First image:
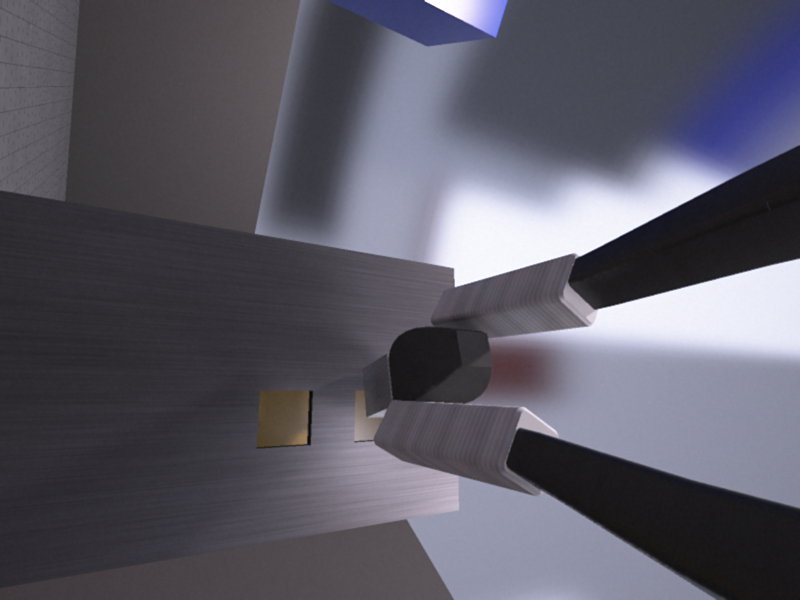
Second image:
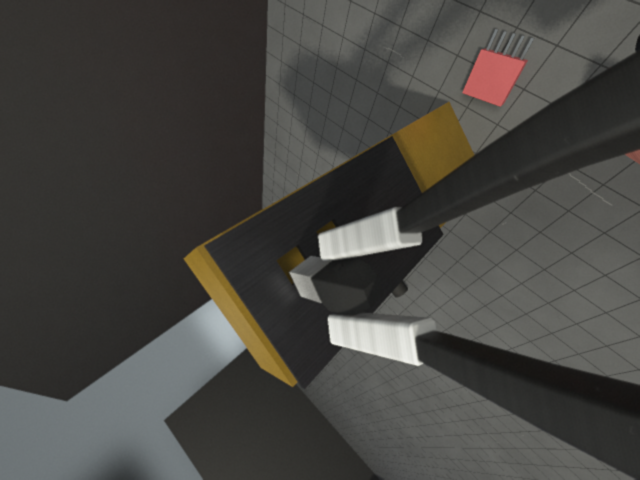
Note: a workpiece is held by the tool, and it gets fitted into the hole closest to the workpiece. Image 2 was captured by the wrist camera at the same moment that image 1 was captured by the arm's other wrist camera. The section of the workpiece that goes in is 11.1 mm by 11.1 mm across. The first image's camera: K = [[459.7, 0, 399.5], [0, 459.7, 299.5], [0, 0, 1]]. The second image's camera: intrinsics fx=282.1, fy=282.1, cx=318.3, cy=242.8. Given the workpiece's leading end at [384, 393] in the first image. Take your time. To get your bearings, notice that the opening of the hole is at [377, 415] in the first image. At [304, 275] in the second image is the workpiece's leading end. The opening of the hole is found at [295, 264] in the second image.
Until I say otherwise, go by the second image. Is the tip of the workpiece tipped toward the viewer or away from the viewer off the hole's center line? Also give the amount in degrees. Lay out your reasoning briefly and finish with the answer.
Tip at [304, 275]
30 mm back along its center line: [365, 289]
If it were straight, that would be at [354, 269]
The difference has a component of 9.0 px away from the viewer
At about 2.61 px/mm, that's 9.0 / 2.61 = 3.4 mm
Its back end leans asin(3.4 / 30) = 7° that way, so its tip points toward the viewer
So: Toward, 7°
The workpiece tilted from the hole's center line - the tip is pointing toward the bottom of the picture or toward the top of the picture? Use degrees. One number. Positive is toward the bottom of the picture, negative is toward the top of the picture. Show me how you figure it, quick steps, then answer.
Tip at [304, 275]
30 mm back along its center line: [365, 289]
If it were straight, that would be at [354, 269]
The difference has a component of 22.2 px toward the bottom of the picture
At about 3.41 px/mm, that's 22.2 / 3.41 = 6.5 mm
Its back end leans asin(6.5 / 30) = 13° that way, so its tip points toward the top of the picture
So: -13
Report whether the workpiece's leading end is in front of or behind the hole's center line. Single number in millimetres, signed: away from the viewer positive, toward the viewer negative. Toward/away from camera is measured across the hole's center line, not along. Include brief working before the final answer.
The second image: tip at [304, 275], hole at [295, 264]
The first image: tip at [384, 393], hole at [377, 415]
Let g be the gap along the axis, d the offset away from the second image's camera, and s the offset downward in the second image
s ≈ 4.8 mm
In the second image it looks 2.7 mm out along the axis: 0.46 g + 0.89 d - 0.04 s = 2.7
In the first image it looks 1.2 mm out along the axis: 0.48 g - 0.83 d + 0.29 s = 1.2
Solving: g = 2.8 mm, d = 1.8 mm
So: 1.8
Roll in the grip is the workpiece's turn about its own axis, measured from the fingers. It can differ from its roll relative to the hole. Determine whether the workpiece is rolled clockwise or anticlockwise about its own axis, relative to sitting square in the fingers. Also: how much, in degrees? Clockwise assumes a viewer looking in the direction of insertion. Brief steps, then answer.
Across its tip, its midline runs from [299, 264] to [310, 286]
Square in the fingers, that would run from [305, 262] to [304, 289]
So it's rolled about 29° anticlockwise
So: Anticlockwise, 29°
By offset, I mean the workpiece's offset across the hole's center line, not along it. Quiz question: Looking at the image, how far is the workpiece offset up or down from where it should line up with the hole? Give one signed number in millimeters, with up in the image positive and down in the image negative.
-4.8 mm
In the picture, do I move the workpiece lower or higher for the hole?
Move it higher in the picture.
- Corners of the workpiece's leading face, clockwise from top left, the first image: [362, 370], [401, 372], [406, 416], [366, 416]
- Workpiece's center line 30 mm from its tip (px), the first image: [462, 354]
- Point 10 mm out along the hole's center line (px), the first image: [399, 418]
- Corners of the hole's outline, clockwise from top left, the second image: [276, 260], [298, 244], [313, 268], [292, 285]
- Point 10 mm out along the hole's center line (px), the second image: [308, 262]
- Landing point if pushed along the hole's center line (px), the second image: [301, 276]
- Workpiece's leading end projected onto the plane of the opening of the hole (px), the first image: [379, 393]
